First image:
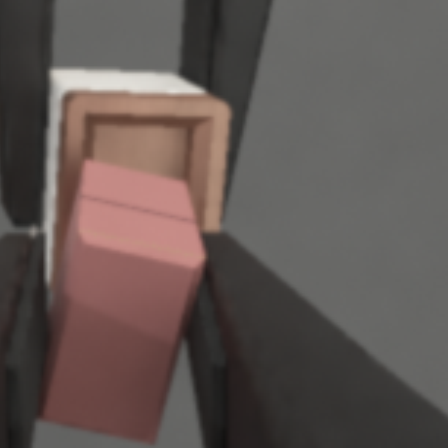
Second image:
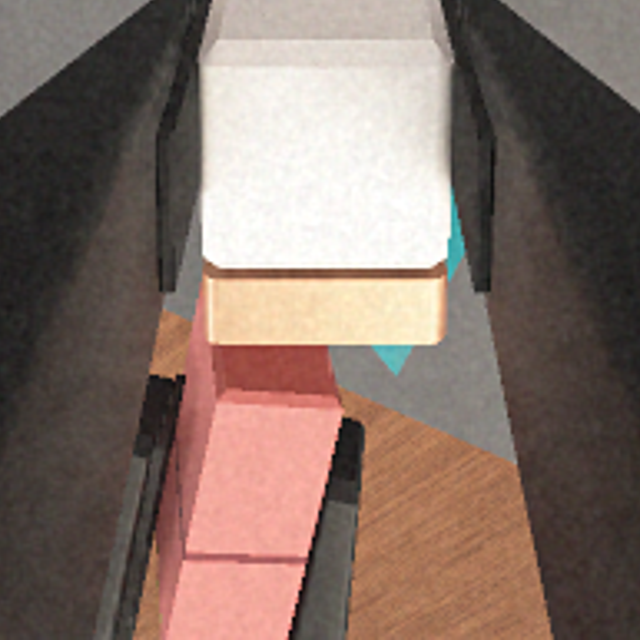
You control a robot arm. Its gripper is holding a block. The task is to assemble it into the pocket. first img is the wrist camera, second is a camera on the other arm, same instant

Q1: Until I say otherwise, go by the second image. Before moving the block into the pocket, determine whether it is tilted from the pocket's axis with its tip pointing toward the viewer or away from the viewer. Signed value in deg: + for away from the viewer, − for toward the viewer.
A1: -1
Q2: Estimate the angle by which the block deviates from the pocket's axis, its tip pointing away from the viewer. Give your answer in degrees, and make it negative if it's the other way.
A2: -1
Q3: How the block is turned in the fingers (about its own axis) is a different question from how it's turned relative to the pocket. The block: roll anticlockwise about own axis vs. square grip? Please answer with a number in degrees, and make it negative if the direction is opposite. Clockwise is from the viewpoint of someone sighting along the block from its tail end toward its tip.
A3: -14
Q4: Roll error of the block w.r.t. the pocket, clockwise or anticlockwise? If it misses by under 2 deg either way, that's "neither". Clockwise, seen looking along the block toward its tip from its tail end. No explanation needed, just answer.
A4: Clockwise
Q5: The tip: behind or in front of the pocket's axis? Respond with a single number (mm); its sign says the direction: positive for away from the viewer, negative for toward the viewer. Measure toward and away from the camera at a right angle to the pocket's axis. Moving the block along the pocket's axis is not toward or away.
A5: 2.6
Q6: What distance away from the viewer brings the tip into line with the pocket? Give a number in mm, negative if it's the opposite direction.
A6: -2.6
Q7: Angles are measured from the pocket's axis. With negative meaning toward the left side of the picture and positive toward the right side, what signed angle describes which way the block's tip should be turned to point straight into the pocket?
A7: -11°
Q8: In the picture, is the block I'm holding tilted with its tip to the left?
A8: No
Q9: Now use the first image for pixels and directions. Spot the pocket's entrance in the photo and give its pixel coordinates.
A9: (142, 207)
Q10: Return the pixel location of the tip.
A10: (116, 245)
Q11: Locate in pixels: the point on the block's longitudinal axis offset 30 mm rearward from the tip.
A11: (117, 329)
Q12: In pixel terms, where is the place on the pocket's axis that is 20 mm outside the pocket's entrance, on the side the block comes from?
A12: (180, 247)
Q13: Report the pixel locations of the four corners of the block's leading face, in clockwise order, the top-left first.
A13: (90, 166), (176, 185), (140, 322), (57, 304)
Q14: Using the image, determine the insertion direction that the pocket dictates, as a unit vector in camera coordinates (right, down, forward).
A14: [-0.20, -0.23, 0.95]
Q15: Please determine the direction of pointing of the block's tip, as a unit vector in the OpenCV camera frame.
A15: [0.00, -0.24, 0.97]
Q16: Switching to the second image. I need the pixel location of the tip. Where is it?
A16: (270, 333)
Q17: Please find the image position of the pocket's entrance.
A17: (325, 256)
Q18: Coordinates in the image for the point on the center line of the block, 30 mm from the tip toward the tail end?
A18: (219, 561)
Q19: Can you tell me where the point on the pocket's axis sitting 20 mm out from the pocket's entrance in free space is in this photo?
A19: (324, 425)
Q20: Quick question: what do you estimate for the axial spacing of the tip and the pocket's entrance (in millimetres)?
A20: 10.6 mm
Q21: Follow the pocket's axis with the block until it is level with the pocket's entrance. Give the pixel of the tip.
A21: (269, 243)
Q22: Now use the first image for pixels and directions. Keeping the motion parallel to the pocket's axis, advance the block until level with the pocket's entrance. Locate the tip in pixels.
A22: (100, 224)
